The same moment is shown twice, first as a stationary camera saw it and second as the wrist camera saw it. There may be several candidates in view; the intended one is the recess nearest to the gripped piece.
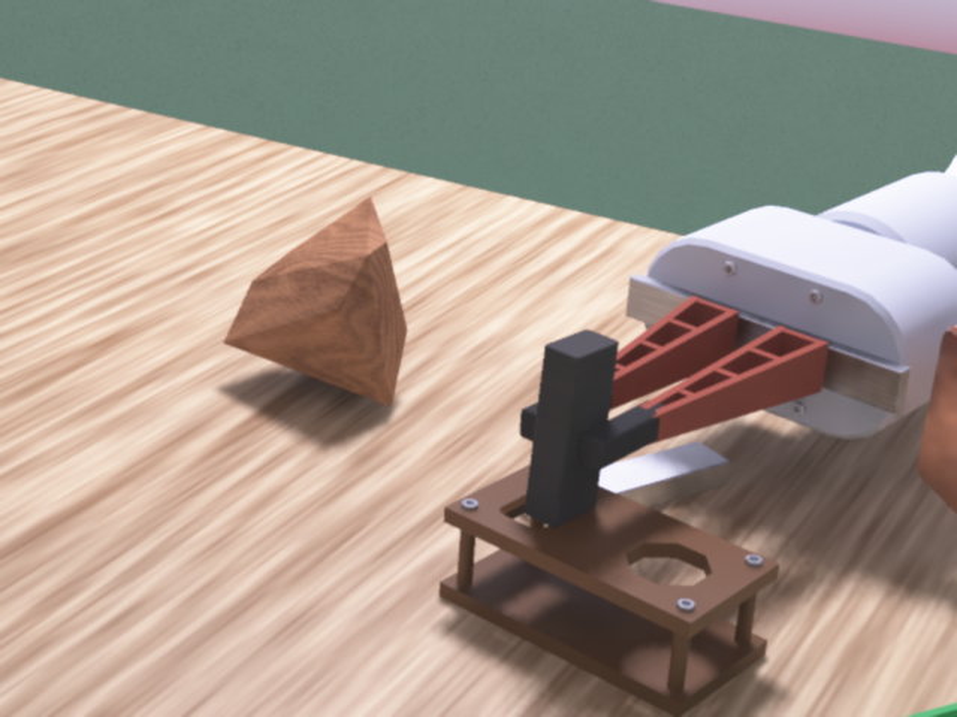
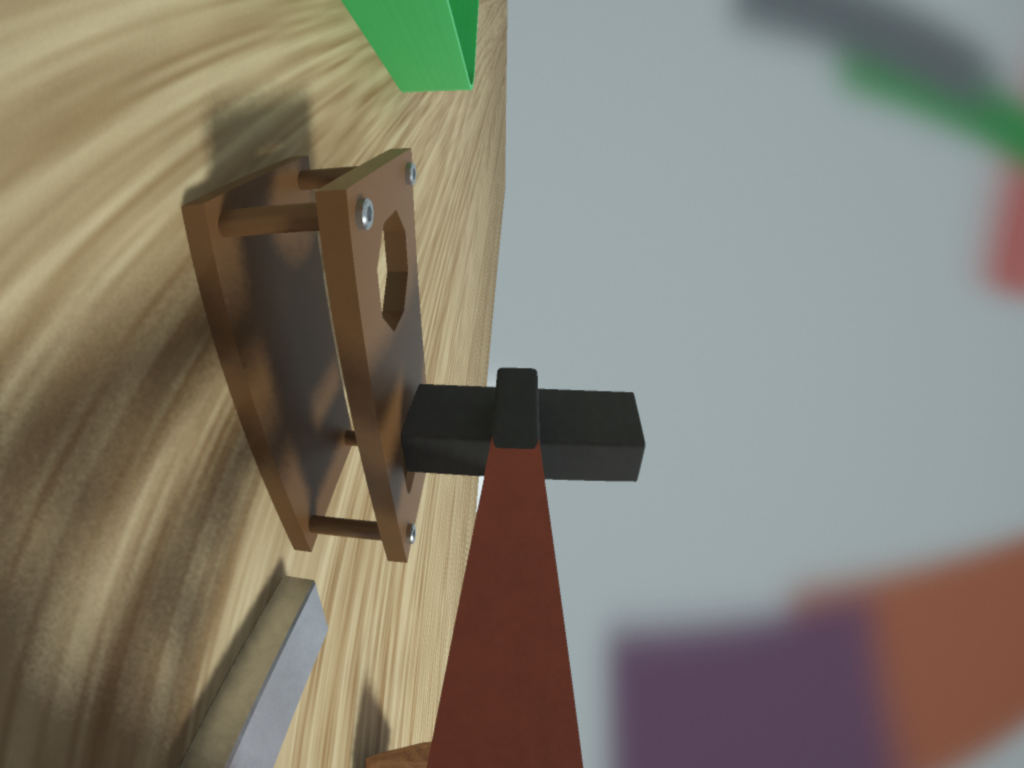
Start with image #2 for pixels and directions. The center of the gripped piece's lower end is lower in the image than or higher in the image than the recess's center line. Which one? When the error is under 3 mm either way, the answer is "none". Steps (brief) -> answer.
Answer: Leading end at (413, 426), recess at (413, 441)
Gap along the axis ≈ 0.6 mm
Pushed straight in, it lands at (410, 426)
Its miss has a component of 15.1 px up in the image
Scale that way ≈ 3.87 px/mm
Offset = 15.1 / 3.87 = 3.9 mm
Answer: Higher
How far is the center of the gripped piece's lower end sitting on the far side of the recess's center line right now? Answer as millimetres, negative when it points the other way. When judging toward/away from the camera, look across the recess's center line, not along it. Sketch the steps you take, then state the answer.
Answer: Image #2: leading end at (413, 426), recess at (413, 441)
Image #1: leading end at (559, 510), recess at (542, 506)
Let g be the gap along the axis, d the offset away from image #2's camera, and s the offset downward in image #2
s ≈ -3.9 mm
In image #2 it looks -0.3 mm out along the axis: 0.98 g + 0.2 d = -0.3
In image #1 it looks 5.3 mm across the axis (right is positive): -0.97 d - 0.23 s = 5.3
Solving: g = 0.6 mm, d = -4.5 mm
Answer: -4.5
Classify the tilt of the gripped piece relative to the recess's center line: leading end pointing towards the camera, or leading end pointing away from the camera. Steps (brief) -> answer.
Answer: Leading end at (413, 426)
50 mm back along its center line: (612, 434)
If it were straight, that would be at (610, 432)
The difference has a component of 1.5 px towards the camera
At about 0.77 px/mm, that's 1.5 / 0.77 = 1.9 mm
Its tail end leans asin(1.9 / 50) = 2° that way, so its leading end points away from the camera
Answer: Away
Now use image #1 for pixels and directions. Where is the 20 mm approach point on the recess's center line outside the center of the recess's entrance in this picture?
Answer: (548, 448)
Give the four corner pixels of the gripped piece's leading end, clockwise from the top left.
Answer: (521, 513), (564, 492), (597, 508), (554, 529)
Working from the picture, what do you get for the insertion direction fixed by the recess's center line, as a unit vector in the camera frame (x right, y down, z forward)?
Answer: [-0.06, 0.91, 0.41]
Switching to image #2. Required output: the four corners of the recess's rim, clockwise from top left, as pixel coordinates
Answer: (418, 394), (423, 433), (408, 490), (402, 450)
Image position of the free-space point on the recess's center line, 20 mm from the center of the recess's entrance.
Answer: (489, 444)
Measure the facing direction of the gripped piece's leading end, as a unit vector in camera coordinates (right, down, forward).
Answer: [-1.00, -0.04, 0.04]
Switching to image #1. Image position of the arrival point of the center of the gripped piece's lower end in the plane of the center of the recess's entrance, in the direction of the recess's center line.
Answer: (559, 512)
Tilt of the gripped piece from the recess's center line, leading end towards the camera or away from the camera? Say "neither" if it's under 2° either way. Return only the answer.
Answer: neither
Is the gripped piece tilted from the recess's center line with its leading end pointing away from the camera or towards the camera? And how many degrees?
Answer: 1° towards
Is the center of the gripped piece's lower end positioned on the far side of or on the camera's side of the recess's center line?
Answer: Camera's side
